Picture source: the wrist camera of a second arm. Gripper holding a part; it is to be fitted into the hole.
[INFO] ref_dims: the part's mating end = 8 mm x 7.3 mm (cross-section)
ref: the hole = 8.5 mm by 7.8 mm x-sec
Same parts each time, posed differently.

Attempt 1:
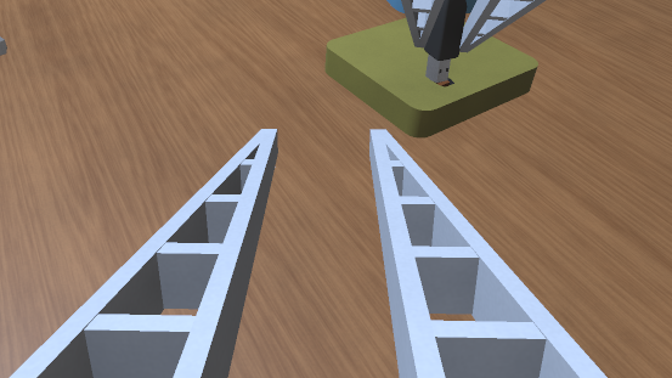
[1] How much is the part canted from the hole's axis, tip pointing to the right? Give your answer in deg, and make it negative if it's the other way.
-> 3
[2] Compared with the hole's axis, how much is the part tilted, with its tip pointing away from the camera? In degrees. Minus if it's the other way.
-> -2
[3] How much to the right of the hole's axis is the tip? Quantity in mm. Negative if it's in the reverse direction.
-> -2.9
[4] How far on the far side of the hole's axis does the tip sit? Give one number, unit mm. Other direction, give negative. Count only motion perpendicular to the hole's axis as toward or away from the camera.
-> -1.6
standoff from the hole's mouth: 1.8 mm

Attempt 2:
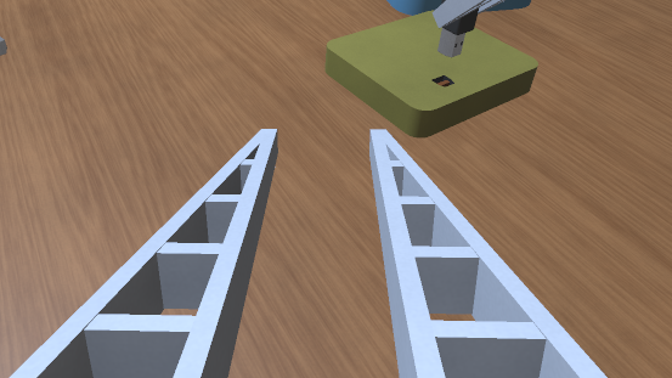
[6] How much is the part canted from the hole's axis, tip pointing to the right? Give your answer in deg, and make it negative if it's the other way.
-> 0
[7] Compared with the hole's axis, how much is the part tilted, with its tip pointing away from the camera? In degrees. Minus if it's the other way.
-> 0
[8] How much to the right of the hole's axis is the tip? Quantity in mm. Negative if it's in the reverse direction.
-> 0.0
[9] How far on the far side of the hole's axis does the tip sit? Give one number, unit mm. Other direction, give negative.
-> 0.0
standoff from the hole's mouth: 14.5 mm

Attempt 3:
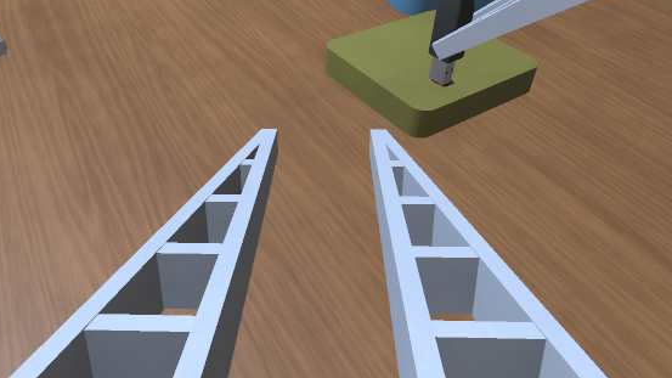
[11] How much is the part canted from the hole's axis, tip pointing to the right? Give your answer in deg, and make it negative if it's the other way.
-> 0
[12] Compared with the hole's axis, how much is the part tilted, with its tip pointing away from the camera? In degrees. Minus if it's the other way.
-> 0
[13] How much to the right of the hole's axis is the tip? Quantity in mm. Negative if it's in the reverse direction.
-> -1.5
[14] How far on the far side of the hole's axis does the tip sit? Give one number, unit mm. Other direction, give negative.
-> 1.4
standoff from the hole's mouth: 0.2 mm

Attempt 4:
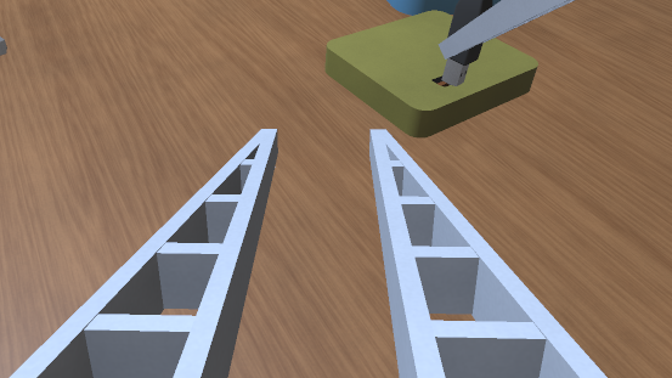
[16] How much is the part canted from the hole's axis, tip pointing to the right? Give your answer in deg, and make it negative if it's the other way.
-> -3
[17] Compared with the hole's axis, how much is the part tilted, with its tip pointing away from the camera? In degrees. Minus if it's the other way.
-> -2
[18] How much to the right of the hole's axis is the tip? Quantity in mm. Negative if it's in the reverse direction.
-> 4.1
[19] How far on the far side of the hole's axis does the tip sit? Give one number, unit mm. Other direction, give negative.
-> -1.6
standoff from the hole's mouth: 1.7 mm

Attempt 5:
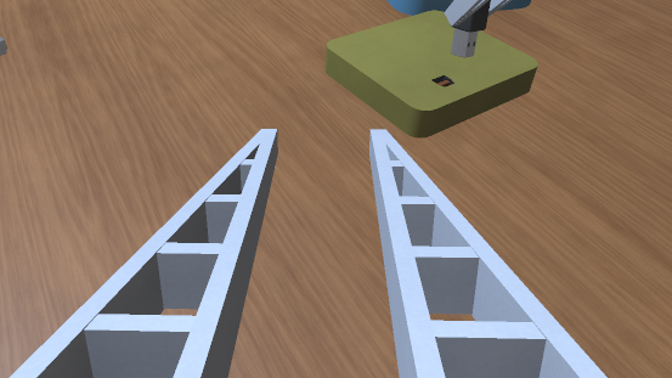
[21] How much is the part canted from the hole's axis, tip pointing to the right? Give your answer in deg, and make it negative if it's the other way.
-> 4
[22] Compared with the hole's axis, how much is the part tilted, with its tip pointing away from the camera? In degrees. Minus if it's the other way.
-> -11
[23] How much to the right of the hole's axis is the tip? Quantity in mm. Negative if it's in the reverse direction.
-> 5.7
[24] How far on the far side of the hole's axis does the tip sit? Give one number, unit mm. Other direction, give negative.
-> 6.2
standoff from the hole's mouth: 11.5 mm

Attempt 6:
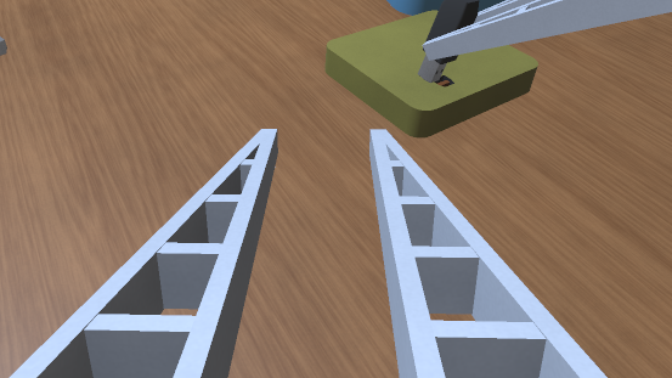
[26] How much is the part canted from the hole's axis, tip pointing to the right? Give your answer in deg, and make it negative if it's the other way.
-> -11
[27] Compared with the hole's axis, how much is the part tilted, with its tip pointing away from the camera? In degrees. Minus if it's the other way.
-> 2
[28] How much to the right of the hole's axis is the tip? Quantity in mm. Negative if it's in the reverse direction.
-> -6.7
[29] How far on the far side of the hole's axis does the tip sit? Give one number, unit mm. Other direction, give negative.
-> -3.5
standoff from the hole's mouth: 2.8 mm

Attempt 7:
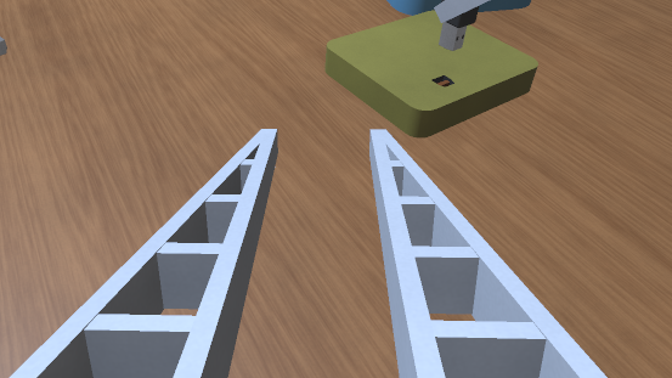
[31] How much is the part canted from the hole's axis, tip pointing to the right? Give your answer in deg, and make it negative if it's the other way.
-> 0
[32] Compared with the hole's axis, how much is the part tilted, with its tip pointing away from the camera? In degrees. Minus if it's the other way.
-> 0
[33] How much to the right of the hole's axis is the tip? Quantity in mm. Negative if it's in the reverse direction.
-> -0.1
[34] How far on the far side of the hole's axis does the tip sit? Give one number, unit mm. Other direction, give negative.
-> 0.0
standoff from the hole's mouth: 17.6 mm

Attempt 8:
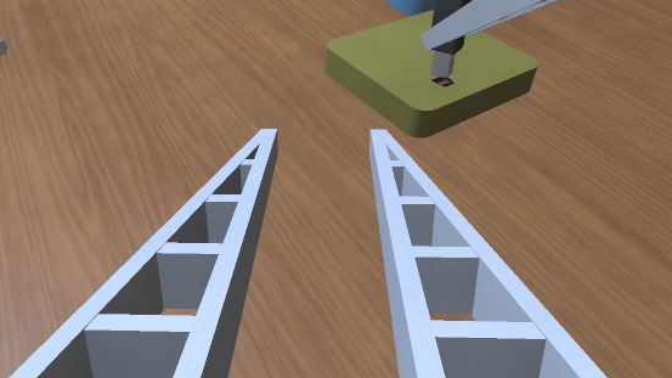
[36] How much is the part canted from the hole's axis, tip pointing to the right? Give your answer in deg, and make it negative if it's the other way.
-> 3
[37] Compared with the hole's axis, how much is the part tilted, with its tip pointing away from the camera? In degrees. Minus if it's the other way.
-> -5
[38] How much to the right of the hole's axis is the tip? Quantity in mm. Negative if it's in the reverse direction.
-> -1.4
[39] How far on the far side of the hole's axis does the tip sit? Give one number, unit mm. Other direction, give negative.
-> -1.8
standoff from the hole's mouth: 4.7 mm
